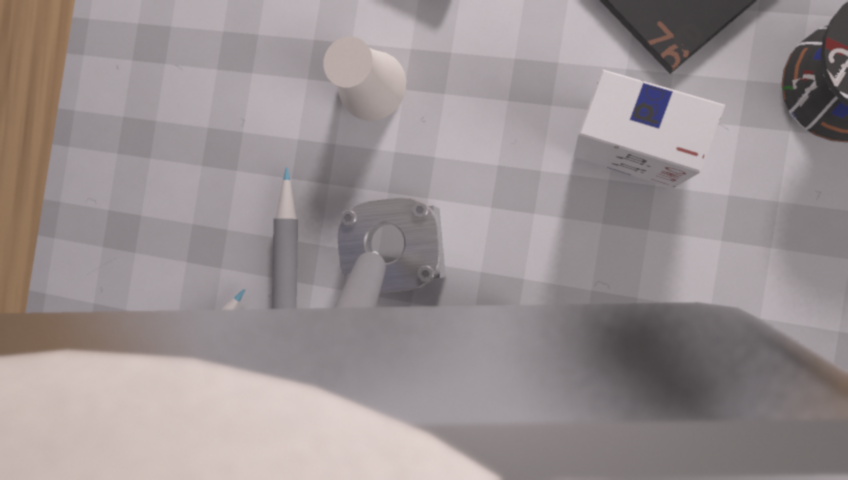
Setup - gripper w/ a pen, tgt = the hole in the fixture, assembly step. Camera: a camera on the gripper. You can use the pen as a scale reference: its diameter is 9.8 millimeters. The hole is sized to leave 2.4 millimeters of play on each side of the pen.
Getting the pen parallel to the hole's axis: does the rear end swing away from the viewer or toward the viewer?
away
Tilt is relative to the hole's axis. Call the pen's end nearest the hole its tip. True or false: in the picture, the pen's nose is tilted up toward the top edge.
True
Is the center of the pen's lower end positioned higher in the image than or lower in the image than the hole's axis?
lower
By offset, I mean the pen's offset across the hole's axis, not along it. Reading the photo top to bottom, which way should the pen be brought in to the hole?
Toward the top
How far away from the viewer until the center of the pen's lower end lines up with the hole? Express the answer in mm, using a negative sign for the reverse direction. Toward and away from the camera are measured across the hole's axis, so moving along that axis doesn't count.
-0.1
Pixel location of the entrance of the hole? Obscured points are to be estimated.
[384, 243]
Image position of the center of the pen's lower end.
[375, 252]
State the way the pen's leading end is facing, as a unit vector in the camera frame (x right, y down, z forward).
[0.01, -0.21, 0.98]
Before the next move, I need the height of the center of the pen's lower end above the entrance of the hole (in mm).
10.4 mm
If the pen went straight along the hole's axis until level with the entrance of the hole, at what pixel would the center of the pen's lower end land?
[383, 252]
